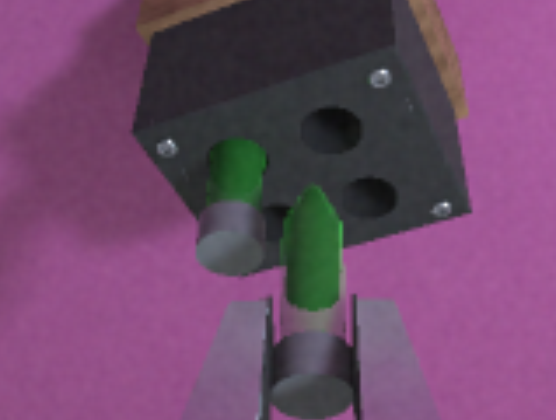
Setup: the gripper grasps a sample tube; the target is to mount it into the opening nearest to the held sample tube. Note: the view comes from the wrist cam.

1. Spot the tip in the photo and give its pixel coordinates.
[312, 189]

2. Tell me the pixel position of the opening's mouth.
[331, 131]

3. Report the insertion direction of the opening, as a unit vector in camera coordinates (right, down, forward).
[-0.01, -0.70, 0.72]

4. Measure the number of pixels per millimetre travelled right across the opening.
4.9

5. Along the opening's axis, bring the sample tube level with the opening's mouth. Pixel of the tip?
[312, 129]

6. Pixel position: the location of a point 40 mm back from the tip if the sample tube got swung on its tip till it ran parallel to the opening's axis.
[312, 365]
